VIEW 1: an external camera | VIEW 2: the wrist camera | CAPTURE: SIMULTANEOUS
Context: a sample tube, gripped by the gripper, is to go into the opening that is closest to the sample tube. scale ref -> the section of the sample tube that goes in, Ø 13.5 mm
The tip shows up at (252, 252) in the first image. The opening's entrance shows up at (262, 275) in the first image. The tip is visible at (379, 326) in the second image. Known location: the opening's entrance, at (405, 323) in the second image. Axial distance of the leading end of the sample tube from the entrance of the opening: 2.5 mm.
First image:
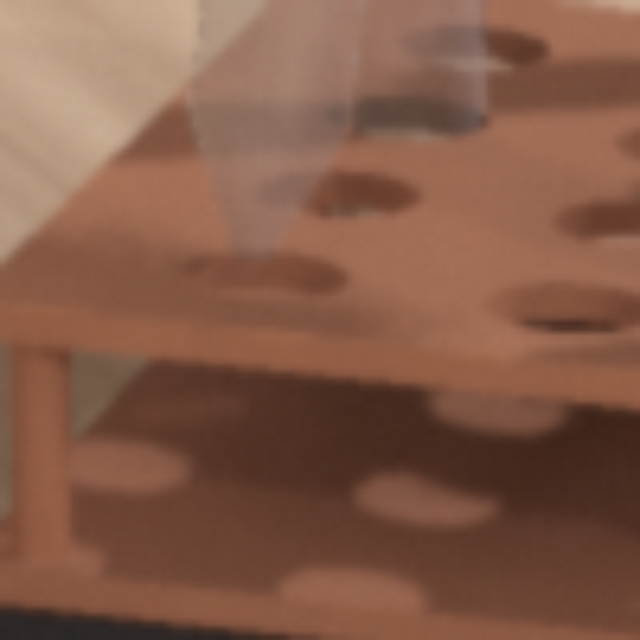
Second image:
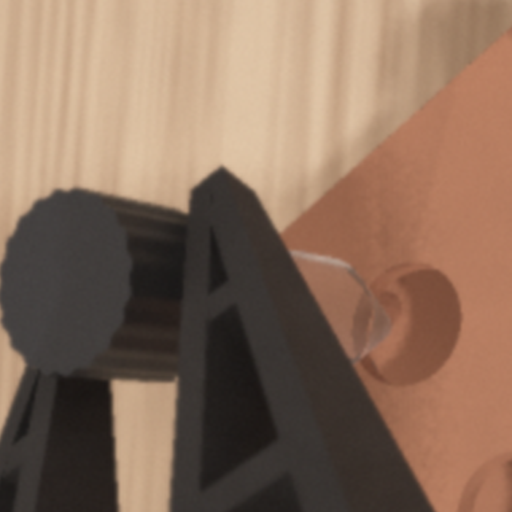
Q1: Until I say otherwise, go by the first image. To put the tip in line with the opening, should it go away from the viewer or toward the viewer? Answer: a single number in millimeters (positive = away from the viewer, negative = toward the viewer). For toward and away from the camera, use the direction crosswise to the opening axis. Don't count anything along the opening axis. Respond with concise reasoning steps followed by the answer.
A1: The first image: tip at (252, 252), opening at (262, 275)
The second image: tip at (379, 326), opening at (405, 323)
Let g be the gap along the axis, d the offset away from the first image's camera, and s the offset to the right in the first image
s ≈ -0.9 mm
In the first image it looks 1.9 mm out along the axis: 0.96 g + 0.28 d = 1.9
In the second image it looks 1.4 mm across the axis (down is positive): -0.94 d + 0.34 s = 1.4
Solving: g = 2.5 mm, d = -1.8 mm
Answer: 1.8
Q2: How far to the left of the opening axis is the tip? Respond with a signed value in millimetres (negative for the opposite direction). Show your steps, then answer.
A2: Tip at (252, 252), opening at (262, 275)
Gap along the axis ≈ 2.5 mm
Pushed straight in, it lands at (251, 281)
Its miss has a component of 10.6 px to the left
Scale that way ≈ 11.76 px/mm
Offset = 10.6 / 11.76 = 0.9 mm
Answer: 0.9
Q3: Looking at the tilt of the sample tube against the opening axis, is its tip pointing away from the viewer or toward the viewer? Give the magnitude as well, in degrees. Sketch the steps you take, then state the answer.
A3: If it were straight, the sample tube would be seen about 74° from end-on
It's seen about 69° from end-on
Its tail end leans 74 - 69 = 5° toward the viewer, so its tip points away from the viewer
Answer: Away, 5°
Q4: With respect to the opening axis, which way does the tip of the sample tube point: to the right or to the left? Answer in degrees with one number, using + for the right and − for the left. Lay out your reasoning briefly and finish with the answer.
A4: Tip at (252, 252)
20 mm back along its center line: (278, 30)
If it were straight, that would be at (255, 22)
The difference has a component of 24.0 px to the right
At about 11.95 px/mm, that's 24.0 / 11.95 = 2.0 mm
Its tail end leans asin(2.0 / 20) = 6° that way, so its tip points to the left
Answer: -6
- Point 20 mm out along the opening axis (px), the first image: (265, 46)
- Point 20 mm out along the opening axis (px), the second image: (305, 284)
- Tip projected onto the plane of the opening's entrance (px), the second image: (391, 330)
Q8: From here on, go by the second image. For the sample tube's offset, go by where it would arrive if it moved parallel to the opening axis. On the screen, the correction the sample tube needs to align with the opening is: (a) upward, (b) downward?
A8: (a) upward
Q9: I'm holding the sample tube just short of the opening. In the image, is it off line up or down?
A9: down
